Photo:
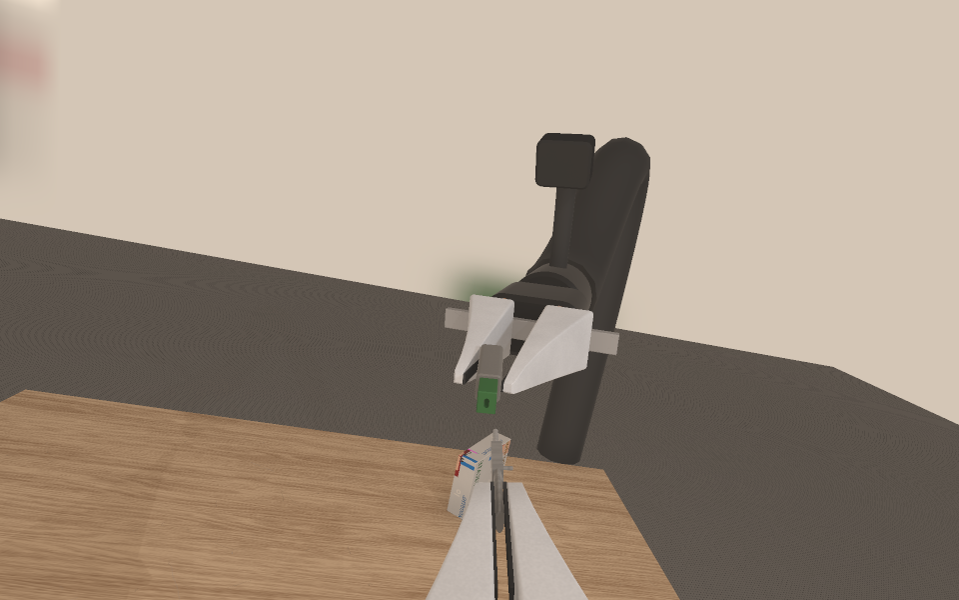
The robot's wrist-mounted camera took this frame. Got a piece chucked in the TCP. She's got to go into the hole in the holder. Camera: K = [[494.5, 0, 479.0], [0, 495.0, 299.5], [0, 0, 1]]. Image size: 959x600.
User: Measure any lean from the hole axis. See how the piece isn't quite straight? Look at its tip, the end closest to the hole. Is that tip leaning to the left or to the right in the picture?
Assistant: Left

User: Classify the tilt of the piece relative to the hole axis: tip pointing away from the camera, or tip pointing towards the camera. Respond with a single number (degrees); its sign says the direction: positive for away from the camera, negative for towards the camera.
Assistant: 1

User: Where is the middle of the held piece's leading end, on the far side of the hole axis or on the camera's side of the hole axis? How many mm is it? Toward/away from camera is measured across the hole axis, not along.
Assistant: camera's side, 0.5 mm

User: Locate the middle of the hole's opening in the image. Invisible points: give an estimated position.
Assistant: (486, 403)

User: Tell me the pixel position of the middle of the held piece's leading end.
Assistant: (495, 433)

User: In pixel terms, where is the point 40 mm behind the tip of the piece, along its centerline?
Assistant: (499, 514)

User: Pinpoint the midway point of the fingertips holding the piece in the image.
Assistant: (498, 487)

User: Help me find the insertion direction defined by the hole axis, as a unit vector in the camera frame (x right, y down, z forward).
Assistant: [0.07, -0.33, 0.94]

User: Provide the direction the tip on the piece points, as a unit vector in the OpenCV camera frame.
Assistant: [0.00, -0.31, 0.95]

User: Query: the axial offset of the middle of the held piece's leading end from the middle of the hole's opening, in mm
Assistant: 20.5 mm

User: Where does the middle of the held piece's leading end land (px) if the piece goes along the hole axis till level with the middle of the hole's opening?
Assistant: (497, 403)
